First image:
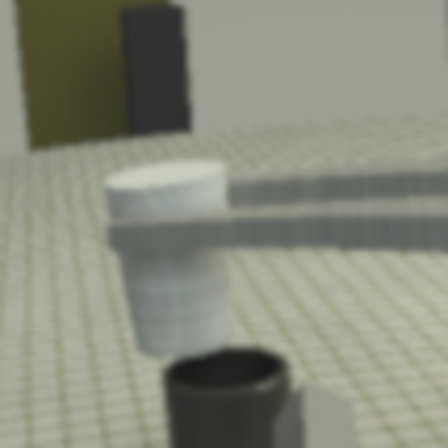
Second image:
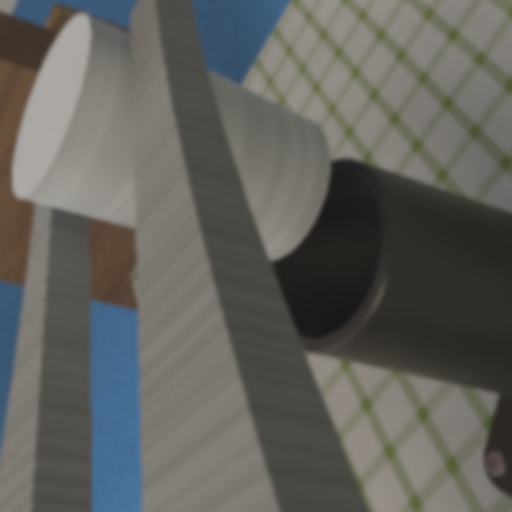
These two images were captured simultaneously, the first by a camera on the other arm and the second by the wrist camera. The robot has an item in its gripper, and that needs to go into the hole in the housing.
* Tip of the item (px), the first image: (185, 339)
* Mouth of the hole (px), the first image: (225, 368)
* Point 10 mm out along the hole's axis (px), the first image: (222, 330)
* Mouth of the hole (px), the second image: (322, 252)
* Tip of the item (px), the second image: (283, 188)
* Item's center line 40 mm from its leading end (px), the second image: (59, 108)
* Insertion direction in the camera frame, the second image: [0.88, 0.27, 0.39]
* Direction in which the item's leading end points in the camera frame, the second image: [0.88, 0.31, 0.37]
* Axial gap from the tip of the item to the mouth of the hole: 7.1 mm
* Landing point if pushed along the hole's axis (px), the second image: (317, 198)
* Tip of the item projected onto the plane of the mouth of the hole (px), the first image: (187, 366)

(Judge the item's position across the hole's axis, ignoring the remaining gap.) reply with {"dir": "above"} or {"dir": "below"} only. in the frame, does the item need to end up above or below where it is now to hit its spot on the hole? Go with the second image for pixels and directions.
{"dir": "below"}

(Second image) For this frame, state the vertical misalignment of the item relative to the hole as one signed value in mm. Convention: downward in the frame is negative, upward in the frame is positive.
+8.3 mm

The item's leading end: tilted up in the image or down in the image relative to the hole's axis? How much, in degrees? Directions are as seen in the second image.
Down, 2 degrees

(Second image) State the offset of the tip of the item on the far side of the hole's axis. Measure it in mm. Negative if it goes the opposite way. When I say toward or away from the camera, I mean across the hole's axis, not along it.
5.4

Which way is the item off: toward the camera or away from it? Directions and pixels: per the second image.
Away from the camera, 5.4 mm.
